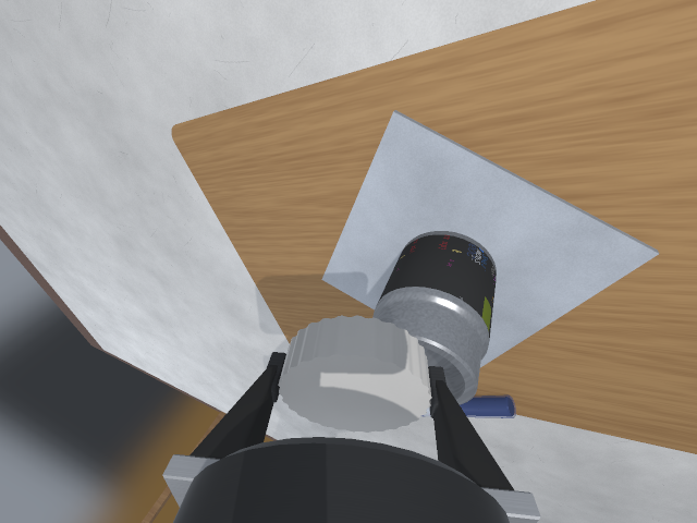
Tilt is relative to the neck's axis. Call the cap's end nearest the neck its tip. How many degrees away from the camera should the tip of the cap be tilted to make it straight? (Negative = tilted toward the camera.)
-3°

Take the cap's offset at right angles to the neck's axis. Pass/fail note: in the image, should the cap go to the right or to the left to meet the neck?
To the right

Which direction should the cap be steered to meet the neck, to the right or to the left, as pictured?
It should be steered to the right.

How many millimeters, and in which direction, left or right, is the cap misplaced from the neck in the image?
25 mm, left

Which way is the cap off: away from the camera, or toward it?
toward

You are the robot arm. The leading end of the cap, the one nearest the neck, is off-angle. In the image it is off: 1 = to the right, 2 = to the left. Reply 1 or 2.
2
